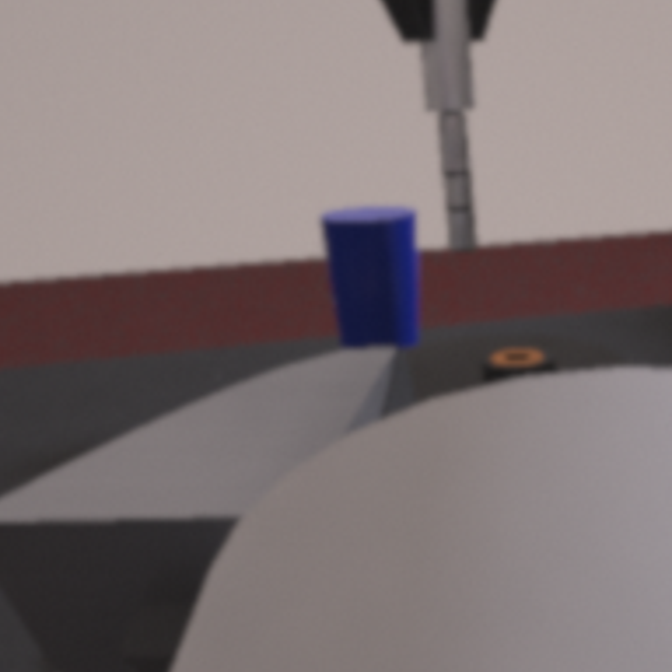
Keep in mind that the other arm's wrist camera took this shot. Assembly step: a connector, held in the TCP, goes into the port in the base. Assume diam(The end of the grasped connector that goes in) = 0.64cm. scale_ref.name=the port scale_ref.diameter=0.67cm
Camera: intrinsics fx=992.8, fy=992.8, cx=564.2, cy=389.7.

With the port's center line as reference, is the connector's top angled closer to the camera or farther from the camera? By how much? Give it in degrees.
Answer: farther, 3°

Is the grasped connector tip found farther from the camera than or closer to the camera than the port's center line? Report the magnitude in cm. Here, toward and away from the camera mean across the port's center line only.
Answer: Hard to tell from this view: somewhere between 1.20 cm closer and 0.10 cm farther. I'd look again from closer, or from another side.

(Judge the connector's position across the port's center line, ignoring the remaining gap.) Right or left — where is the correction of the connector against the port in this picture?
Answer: Right

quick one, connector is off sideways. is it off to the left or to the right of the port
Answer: to the left

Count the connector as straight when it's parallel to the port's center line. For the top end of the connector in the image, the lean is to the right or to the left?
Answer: left

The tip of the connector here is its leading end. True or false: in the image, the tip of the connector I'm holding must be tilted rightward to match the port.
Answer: False

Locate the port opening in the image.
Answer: [517, 357]

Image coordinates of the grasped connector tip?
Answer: [463, 250]

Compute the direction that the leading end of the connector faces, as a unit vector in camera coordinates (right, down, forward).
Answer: [0.07, 0.96, 0.27]

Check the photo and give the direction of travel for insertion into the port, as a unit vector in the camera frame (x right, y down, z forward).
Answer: [0.03, 0.95, 0.32]

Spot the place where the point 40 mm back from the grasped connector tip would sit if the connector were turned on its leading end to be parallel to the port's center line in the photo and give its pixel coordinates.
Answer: [452, 61]

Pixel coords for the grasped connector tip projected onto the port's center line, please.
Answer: [512, 245]

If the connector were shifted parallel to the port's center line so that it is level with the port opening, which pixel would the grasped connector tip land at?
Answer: [470, 365]
